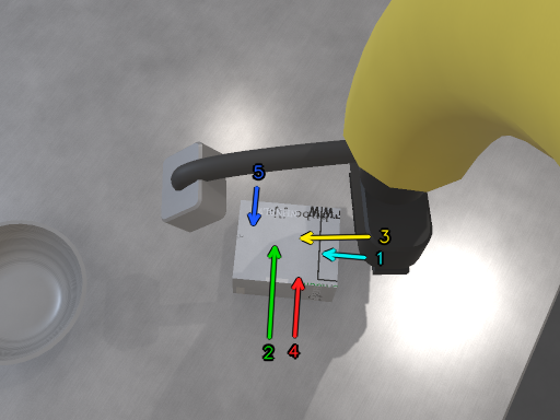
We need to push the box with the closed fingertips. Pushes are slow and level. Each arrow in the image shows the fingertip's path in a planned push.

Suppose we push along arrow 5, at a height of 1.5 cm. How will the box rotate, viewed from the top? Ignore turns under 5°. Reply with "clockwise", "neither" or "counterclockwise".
counterclockwise
